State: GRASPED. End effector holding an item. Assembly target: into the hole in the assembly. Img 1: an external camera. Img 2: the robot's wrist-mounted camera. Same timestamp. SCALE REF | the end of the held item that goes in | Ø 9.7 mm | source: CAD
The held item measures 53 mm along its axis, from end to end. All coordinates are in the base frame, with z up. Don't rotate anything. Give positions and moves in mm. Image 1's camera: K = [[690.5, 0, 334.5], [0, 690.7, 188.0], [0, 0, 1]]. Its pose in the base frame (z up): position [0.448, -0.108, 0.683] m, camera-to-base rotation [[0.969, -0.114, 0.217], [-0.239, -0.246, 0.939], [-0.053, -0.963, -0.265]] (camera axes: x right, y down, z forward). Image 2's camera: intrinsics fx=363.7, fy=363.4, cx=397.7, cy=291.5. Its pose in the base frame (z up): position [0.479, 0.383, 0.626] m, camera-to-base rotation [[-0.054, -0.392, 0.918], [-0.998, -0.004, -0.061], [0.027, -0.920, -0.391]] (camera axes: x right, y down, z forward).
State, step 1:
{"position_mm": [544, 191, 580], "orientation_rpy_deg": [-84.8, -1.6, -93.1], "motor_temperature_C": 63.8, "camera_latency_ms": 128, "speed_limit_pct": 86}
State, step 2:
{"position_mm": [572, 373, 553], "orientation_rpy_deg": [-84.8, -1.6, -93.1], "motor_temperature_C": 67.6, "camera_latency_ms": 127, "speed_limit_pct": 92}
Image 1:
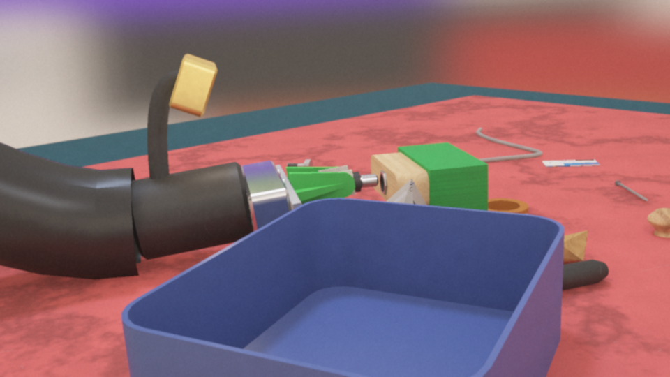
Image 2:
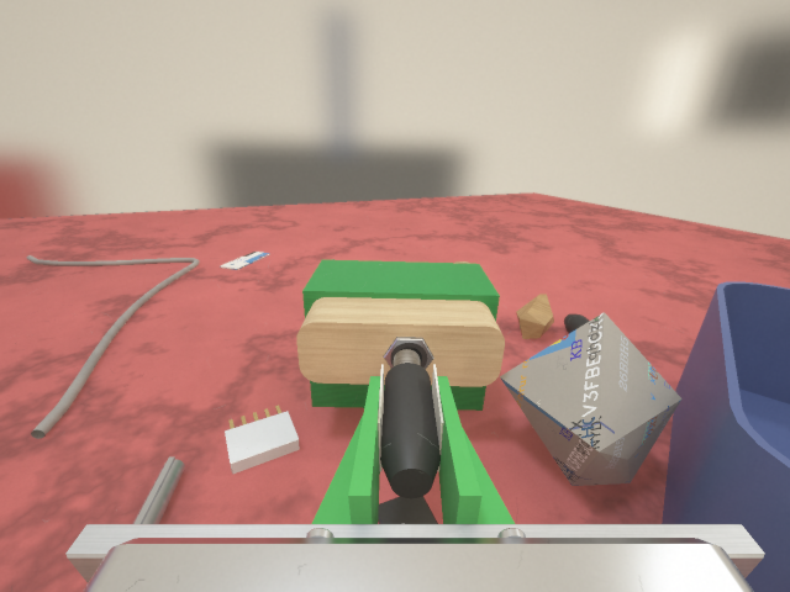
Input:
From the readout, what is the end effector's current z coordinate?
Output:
553 mm
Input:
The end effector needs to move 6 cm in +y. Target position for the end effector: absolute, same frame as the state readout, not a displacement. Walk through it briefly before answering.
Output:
Now at [572, 373, 553]
Move by [0, 60, 0]
x: 572 + 0 = 572
y: 373 + 60 = 433
z: 553 + 0 = 553
=> [572, 433, 553]
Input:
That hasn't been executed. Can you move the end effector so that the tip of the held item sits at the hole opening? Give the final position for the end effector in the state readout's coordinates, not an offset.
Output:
[575, 372, 551]
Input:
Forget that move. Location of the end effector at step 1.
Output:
[544, 191, 580]
